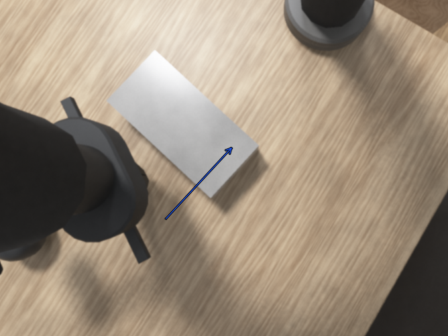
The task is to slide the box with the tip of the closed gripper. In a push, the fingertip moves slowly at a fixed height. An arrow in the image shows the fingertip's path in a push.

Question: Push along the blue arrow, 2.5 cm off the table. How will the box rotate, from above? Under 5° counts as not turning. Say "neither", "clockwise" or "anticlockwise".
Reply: anticlockwise
